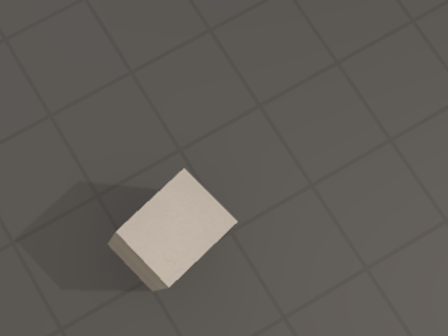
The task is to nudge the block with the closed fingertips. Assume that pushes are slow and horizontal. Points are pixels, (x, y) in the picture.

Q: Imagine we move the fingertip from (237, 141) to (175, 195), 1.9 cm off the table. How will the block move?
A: It slides, and turns counterclockwise by about 30° (seen from above).
